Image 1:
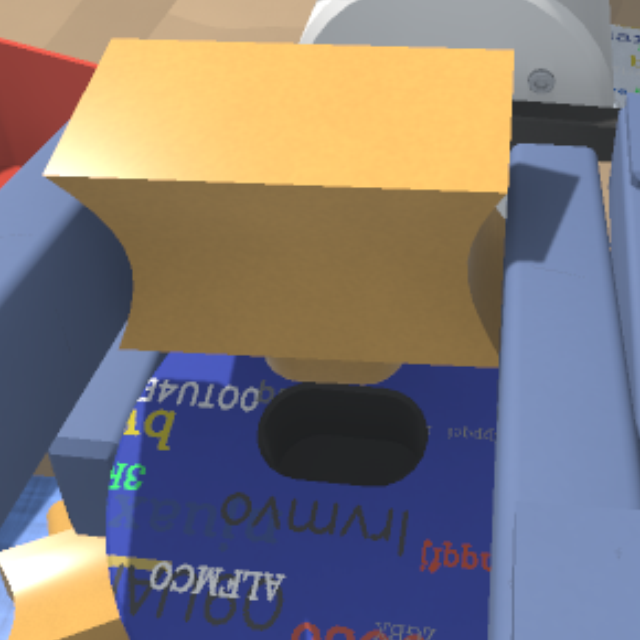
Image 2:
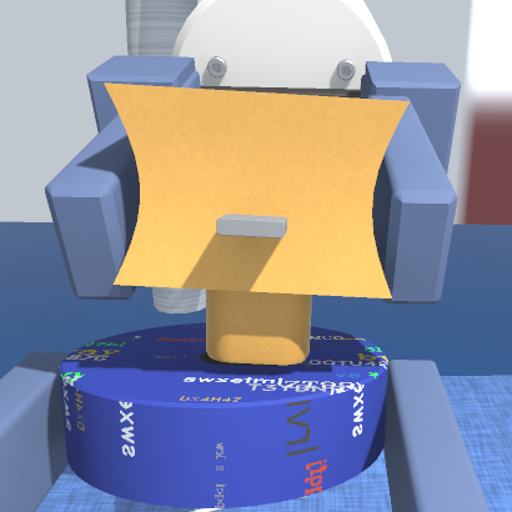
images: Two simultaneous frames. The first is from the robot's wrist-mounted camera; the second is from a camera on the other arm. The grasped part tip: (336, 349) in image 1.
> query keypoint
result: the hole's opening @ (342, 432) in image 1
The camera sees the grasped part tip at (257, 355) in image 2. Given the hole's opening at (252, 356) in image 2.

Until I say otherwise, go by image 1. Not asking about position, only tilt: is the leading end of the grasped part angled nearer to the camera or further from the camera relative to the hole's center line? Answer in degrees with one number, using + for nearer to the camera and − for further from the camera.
4
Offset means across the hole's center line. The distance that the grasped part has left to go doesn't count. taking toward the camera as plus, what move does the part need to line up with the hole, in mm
+9.5 mm
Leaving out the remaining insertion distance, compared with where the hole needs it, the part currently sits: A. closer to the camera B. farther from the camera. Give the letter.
B
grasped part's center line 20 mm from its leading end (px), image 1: (318, 249)
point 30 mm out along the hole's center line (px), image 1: (320, 296)
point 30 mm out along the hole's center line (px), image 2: (250, 197)
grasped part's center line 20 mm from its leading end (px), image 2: (260, 241)
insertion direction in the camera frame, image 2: [-0.02, 0.98, 0.22]
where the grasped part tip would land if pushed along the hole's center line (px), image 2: (258, 370)
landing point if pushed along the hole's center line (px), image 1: (338, 360)
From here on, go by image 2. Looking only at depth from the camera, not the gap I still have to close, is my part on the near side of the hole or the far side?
It's on the near side.
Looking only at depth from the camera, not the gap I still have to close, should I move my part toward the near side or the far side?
Toward the far side.
